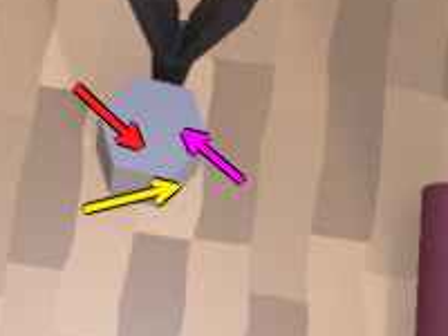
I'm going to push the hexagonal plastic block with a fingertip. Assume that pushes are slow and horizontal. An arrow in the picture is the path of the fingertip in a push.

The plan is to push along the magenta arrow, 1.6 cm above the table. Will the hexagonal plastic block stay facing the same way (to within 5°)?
No.
